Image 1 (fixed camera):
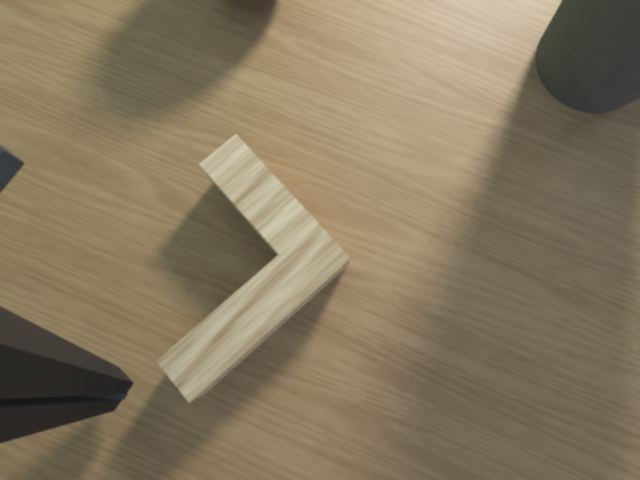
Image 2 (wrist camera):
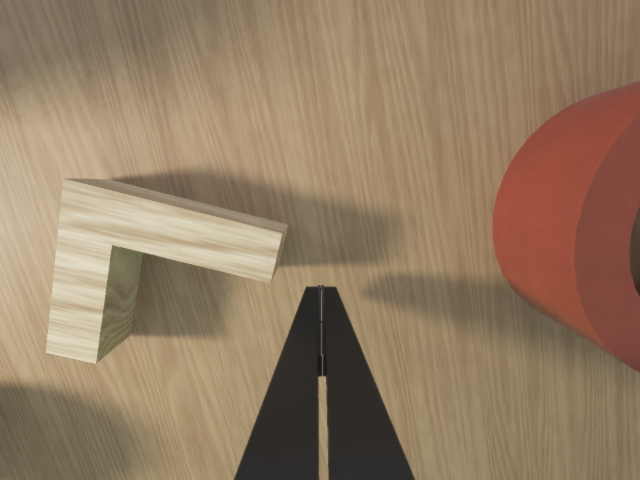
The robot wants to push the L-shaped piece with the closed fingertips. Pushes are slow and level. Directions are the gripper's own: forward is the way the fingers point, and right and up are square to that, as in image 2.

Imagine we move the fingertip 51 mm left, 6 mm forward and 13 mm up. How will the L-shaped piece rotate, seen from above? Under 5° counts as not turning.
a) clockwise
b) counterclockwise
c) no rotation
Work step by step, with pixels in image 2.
The push goes from (321, 294) to (203, 264).
In image 2, it goes mostly left.
The center of mass is at (150, 252).
The push's line passes through the center of mass.
Pushing left, through the center of mass, slides it with almost no turn.
Answer: c

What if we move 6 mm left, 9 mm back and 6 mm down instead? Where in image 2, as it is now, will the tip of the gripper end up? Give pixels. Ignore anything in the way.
(307, 319)

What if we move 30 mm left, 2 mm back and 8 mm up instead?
(251, 284)

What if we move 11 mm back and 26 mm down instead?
(321, 352)

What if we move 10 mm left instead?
(299, 294)

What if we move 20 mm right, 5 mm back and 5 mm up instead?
(368, 293)
